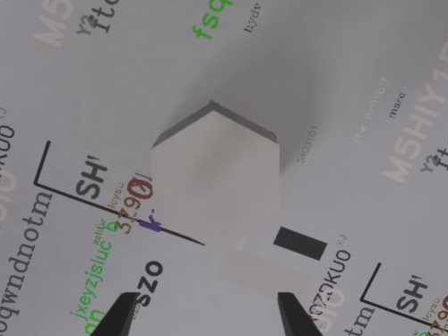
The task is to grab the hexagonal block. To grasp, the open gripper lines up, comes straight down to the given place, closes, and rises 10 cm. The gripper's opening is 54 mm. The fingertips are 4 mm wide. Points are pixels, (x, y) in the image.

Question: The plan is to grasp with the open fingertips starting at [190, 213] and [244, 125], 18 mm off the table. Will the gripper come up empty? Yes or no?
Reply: Yes
